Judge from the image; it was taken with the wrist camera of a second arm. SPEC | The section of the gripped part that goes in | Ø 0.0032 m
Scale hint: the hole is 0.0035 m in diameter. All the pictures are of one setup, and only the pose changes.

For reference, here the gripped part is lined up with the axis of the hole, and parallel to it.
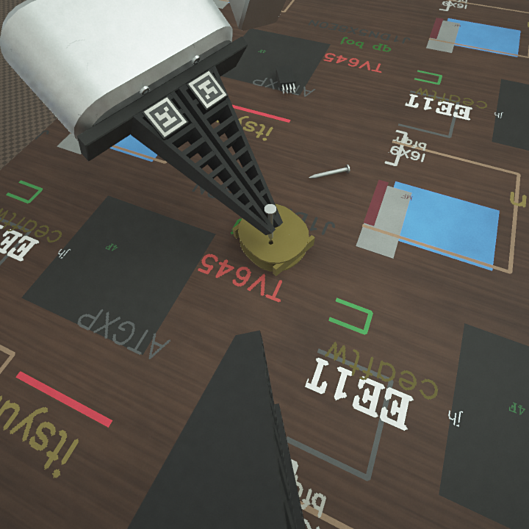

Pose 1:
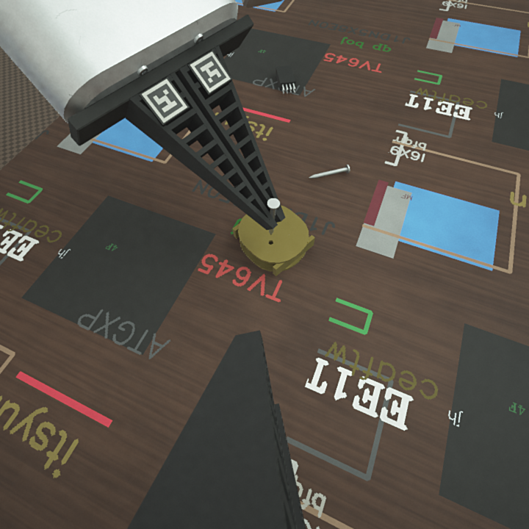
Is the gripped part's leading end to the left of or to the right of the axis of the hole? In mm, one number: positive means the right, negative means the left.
0.1
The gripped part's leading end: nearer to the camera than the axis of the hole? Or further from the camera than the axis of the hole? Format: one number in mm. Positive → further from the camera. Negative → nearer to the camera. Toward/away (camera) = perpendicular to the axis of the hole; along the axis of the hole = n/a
-1.4
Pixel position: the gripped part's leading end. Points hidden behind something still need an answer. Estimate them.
(270, 234)
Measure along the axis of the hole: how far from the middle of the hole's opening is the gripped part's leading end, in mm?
11.0 mm

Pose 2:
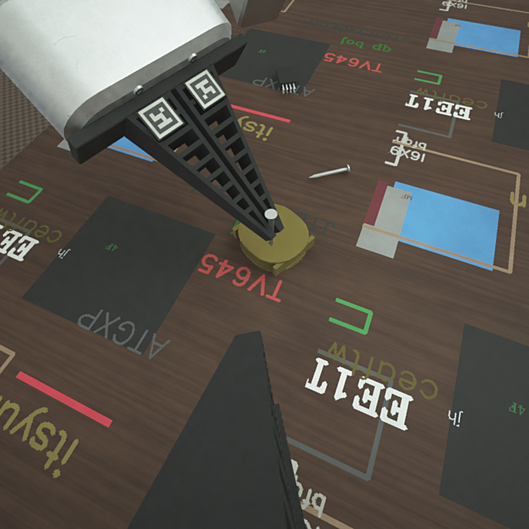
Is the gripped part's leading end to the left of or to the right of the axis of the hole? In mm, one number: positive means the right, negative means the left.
0.3
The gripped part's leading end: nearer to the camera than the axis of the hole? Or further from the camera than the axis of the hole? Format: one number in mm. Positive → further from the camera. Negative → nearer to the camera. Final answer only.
-7.9
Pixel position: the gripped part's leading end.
(271, 246)
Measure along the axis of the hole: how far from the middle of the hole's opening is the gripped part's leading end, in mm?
7.7 mm

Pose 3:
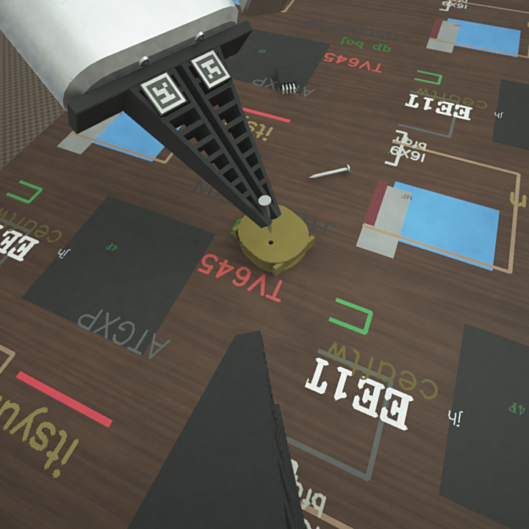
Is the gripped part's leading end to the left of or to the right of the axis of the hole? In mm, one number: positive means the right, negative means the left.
0.1
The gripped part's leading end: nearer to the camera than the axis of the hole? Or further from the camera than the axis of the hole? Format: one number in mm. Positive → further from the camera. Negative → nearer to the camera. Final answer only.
-0.1
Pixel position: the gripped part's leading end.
(270, 232)
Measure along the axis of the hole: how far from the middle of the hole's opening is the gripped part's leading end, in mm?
11.7 mm

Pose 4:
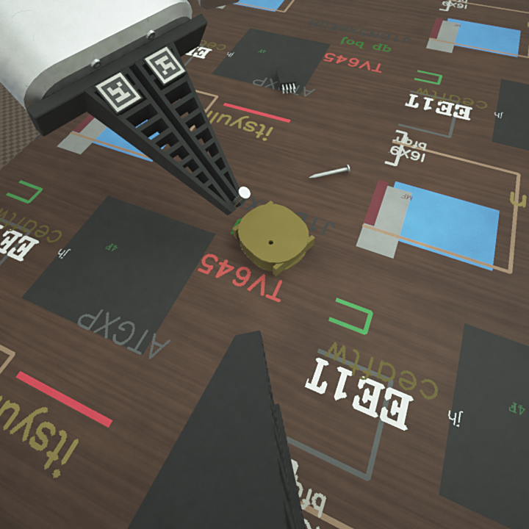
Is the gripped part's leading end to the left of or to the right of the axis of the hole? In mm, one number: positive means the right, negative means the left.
-28.7
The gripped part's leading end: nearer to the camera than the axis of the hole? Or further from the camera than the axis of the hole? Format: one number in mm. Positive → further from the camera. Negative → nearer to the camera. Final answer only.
17.5
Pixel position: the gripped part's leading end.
(224, 214)
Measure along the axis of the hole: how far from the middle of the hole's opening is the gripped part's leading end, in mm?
13.4 mm

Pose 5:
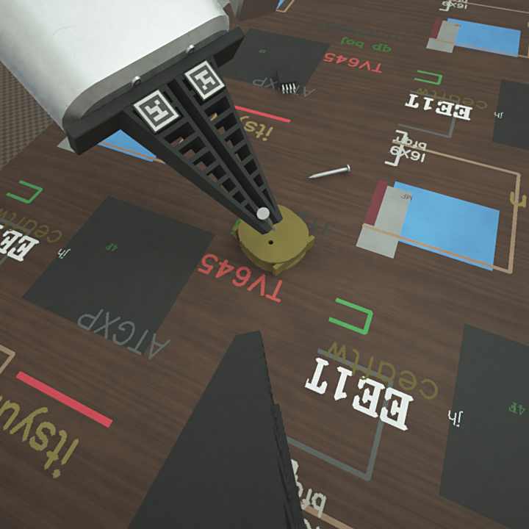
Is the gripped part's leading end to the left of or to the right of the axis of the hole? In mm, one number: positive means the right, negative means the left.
2.8
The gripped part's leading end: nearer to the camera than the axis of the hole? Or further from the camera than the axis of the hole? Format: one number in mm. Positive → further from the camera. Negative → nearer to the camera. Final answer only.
2.2
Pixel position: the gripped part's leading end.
(275, 230)
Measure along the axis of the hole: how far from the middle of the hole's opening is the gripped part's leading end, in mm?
10.3 mm

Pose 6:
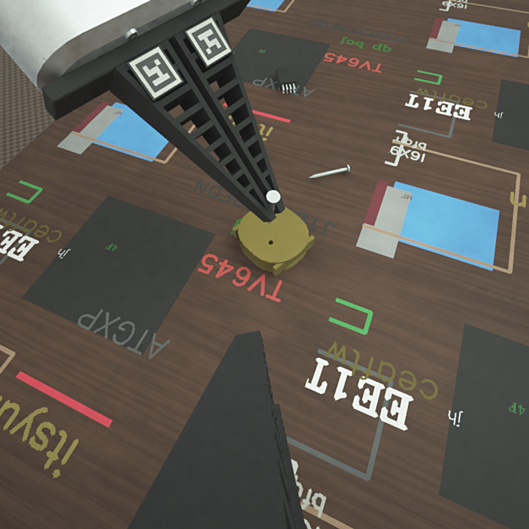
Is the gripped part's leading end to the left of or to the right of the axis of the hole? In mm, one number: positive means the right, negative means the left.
-1.1
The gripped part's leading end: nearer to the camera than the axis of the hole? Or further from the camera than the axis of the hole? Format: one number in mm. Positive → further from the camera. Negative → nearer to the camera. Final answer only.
-3.4
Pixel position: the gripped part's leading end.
(268, 223)
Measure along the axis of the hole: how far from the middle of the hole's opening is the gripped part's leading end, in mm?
25.6 mm

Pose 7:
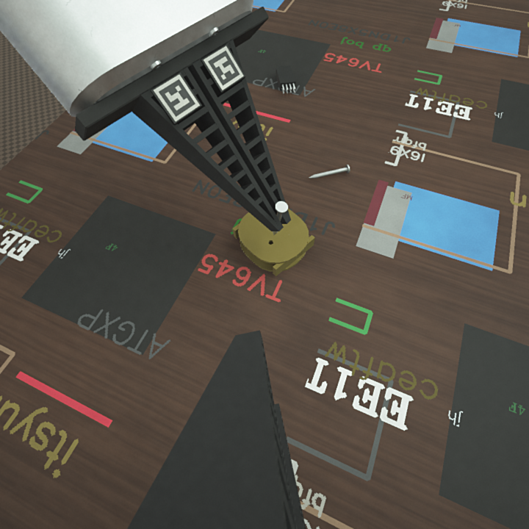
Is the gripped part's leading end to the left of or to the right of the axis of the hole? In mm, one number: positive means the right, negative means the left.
2.2
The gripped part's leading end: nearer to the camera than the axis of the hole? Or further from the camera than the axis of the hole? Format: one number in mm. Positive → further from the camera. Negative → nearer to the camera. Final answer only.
-1.8
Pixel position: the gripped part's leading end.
(274, 235)
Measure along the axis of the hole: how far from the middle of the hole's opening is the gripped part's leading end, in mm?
11.3 mm
